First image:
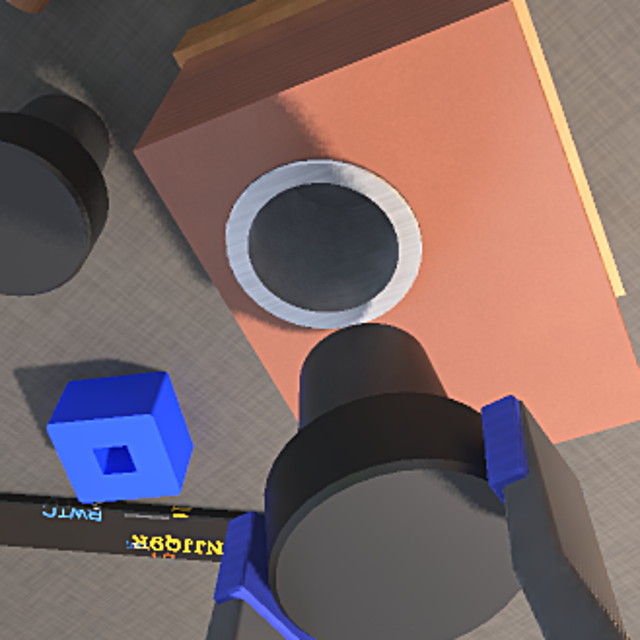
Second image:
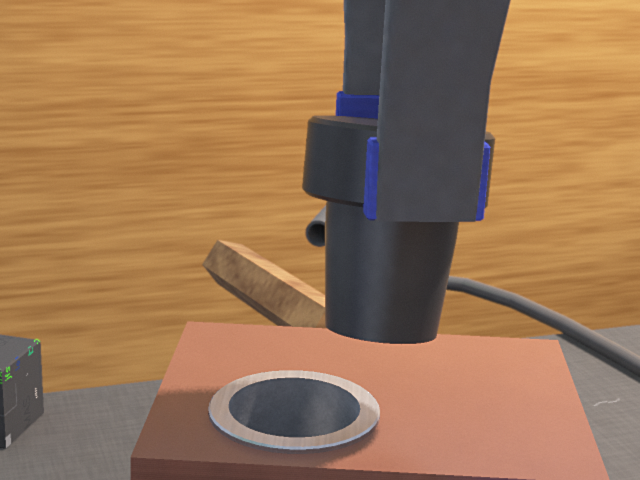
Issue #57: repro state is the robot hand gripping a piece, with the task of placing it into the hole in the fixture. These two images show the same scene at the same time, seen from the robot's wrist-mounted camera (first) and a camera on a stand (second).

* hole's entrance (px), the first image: [323, 250]
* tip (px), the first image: [365, 377]
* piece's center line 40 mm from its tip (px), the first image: [401, 540]
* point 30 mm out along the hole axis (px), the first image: [308, 343]
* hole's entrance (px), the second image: [294, 405]
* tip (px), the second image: [380, 329]
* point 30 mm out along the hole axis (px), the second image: [298, 280]
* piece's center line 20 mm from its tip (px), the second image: [389, 240]
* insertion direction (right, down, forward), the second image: [-0.03, 0.95, 0.32]
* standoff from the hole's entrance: 18.7 mm
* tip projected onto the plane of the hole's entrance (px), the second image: [376, 406]
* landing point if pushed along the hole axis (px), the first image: [369, 319]

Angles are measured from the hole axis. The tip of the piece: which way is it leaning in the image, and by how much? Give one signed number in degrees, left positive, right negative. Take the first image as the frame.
10.0°

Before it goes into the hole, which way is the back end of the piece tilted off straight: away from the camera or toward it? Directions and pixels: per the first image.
The back end is tilted 2.3° toward the camera.

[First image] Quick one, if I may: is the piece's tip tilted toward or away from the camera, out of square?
Away

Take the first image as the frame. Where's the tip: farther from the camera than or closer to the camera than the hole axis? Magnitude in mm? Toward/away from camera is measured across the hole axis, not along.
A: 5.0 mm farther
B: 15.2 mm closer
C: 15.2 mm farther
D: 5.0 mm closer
C

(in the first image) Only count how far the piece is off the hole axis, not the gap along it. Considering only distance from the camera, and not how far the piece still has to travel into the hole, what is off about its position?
It is too far from the camera

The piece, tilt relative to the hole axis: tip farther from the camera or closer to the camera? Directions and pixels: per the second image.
closer

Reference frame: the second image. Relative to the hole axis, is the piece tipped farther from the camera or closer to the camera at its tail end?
farther

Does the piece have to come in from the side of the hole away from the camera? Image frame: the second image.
Yes

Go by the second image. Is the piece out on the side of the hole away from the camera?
Yes
